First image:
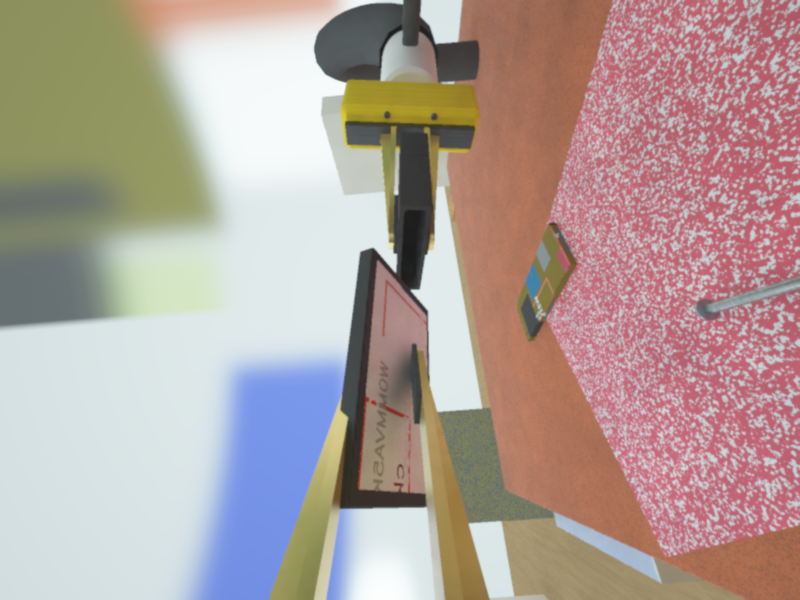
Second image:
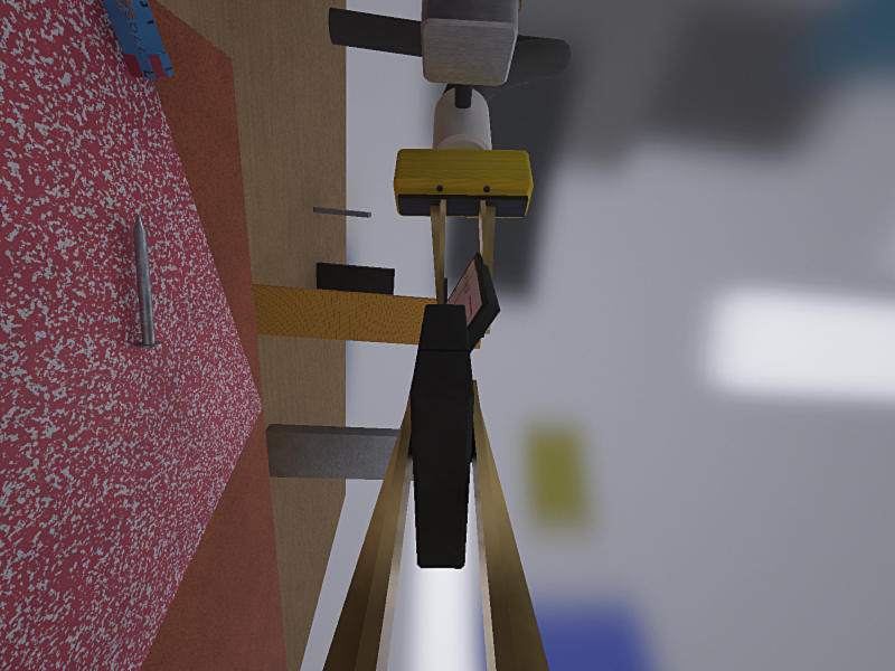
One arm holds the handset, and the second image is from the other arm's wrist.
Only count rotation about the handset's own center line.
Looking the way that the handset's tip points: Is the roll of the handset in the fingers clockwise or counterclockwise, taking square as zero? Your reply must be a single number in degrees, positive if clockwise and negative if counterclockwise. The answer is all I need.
-29
